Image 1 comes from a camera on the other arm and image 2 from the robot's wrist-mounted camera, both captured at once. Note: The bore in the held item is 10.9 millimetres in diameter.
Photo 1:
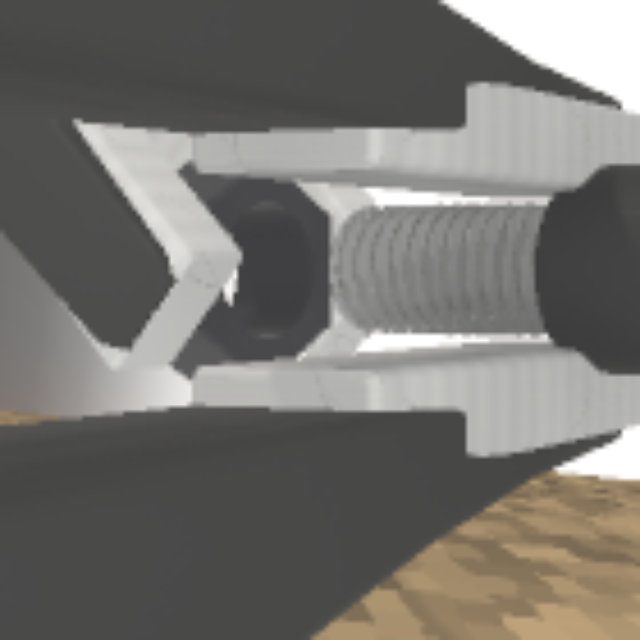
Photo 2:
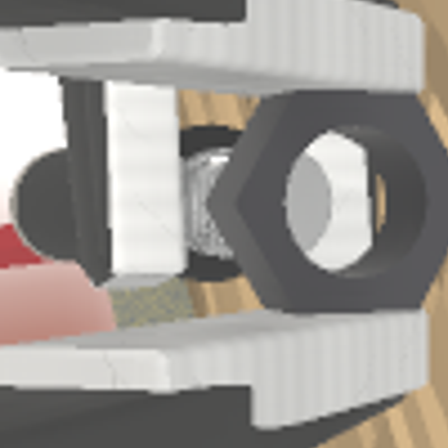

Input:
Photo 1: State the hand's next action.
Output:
It's lined up and straight, so slide it straight on.
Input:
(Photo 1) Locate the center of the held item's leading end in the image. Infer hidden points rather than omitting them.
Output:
x=269, y=270
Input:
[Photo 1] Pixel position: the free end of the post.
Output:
x=366, y=269
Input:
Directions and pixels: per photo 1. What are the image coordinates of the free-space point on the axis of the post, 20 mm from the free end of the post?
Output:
x=178, y=269
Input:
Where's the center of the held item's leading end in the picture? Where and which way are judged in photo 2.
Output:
x=318, y=202
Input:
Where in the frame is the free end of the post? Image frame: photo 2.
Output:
x=278, y=202
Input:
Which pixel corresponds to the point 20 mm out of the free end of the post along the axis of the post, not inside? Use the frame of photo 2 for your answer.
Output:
x=363, y=201
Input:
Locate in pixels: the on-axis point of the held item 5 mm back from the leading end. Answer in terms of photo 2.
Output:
x=340, y=201
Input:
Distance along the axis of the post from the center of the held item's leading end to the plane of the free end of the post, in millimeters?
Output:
10.0 mm
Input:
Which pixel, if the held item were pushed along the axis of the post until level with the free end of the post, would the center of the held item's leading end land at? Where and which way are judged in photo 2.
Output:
x=279, y=202
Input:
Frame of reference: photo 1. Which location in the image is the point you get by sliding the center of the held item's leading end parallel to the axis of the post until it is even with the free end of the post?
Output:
x=366, y=270
